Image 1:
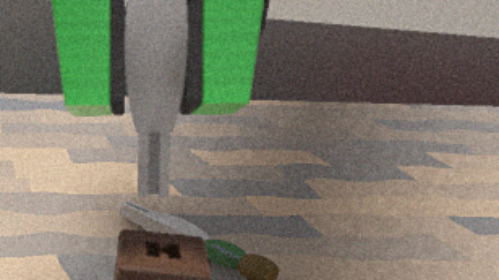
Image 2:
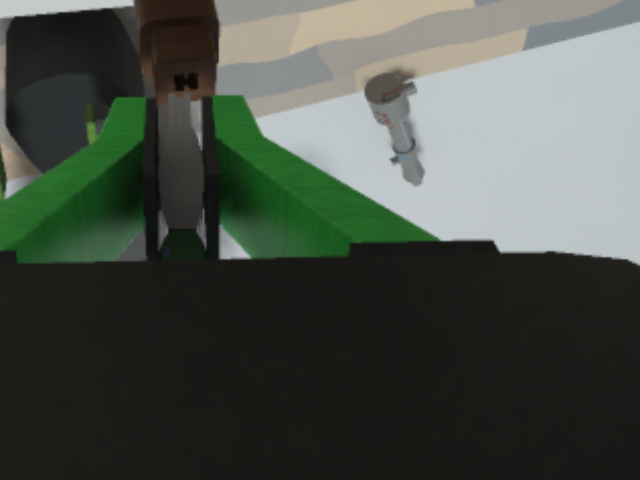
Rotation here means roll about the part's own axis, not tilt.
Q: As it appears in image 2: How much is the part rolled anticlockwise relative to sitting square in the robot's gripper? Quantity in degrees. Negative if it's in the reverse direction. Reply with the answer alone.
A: 0
